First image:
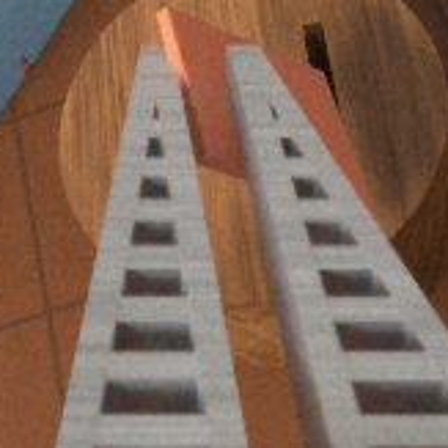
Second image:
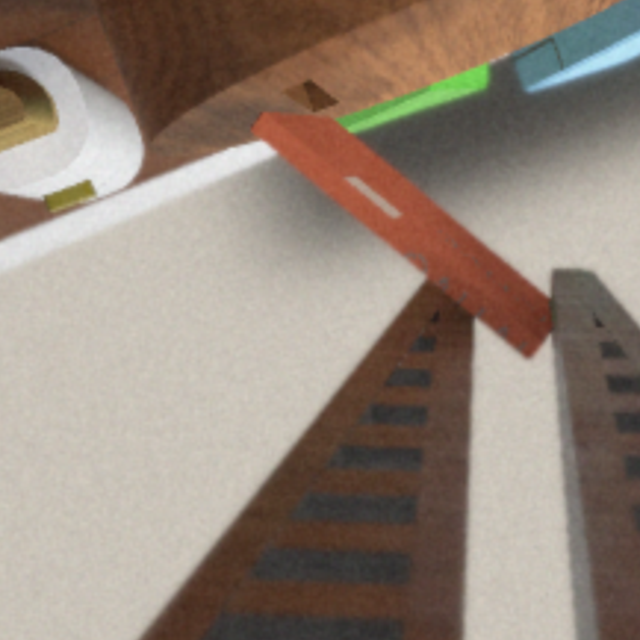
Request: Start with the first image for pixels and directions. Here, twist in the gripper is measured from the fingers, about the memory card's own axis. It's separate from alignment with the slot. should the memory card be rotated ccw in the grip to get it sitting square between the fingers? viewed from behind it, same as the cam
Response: no
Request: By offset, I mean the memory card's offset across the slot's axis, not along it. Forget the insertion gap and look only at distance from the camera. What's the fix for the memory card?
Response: Move it away from the camera.
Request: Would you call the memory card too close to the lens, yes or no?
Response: Yes
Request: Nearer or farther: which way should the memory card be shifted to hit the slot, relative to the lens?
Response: Farther
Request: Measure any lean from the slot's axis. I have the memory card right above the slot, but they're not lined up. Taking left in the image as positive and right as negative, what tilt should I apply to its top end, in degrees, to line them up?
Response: -30°
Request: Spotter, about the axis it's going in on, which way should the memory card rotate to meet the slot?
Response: Clockwise
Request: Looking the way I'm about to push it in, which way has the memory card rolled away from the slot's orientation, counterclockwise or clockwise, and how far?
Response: Counterclockwise, 8°.
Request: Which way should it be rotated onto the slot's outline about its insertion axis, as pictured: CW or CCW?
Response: CW
